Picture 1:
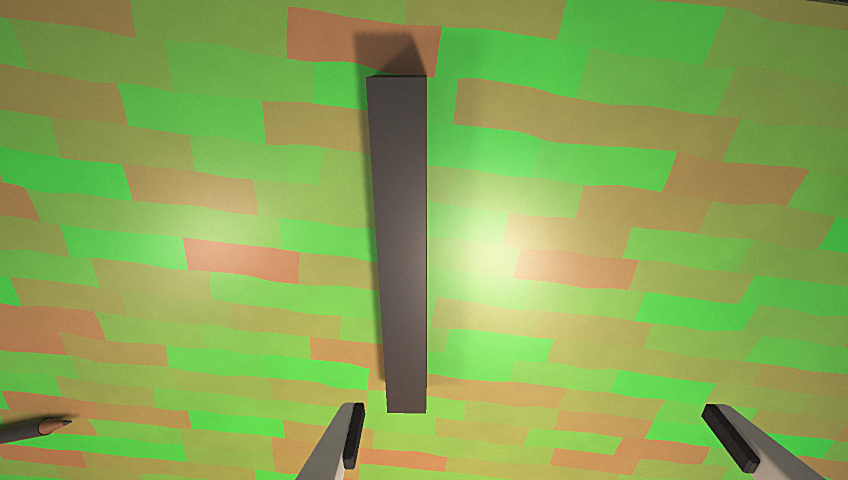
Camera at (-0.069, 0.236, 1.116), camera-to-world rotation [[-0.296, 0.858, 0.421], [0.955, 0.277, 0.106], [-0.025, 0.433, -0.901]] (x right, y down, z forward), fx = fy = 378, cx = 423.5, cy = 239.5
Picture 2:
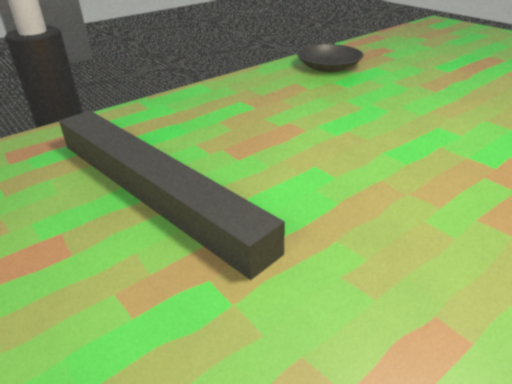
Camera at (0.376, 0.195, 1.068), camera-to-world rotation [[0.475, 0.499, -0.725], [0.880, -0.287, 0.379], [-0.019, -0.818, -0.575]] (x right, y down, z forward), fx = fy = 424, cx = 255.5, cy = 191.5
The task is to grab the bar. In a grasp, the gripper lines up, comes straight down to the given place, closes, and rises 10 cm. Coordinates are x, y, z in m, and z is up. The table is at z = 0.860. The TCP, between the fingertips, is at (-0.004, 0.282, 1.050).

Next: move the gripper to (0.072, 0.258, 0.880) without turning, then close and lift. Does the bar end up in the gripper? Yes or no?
Yes
